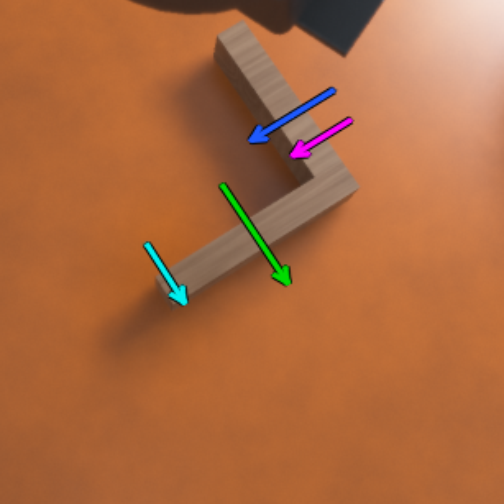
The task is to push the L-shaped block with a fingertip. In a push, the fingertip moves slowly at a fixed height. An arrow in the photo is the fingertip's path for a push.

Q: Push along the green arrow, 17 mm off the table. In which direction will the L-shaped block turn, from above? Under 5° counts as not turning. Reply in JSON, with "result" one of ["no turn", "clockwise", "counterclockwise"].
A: {"result": "counterclockwise"}
